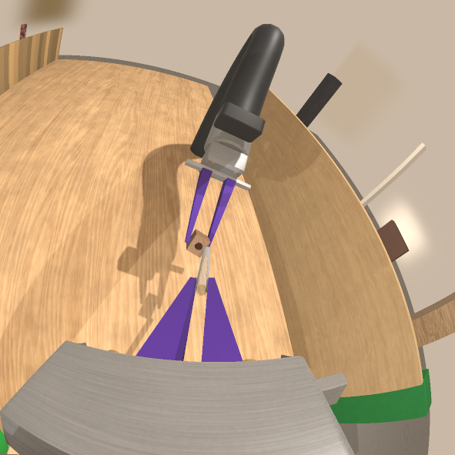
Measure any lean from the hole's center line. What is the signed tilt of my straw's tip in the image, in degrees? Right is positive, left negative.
6°
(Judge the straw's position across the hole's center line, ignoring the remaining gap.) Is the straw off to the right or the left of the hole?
It's off to the right.
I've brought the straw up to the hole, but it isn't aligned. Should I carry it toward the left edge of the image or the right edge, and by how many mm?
The left edge, 8.7 mm
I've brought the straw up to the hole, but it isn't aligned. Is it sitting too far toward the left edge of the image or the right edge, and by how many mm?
The right edge, 8.7 mm
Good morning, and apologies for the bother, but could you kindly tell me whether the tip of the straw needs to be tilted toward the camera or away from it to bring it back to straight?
Toward
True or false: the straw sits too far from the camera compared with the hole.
True
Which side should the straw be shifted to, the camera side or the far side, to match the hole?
The camera side, 6.9 mm.
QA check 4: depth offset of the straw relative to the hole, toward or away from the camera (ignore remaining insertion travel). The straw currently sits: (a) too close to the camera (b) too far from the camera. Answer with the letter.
b
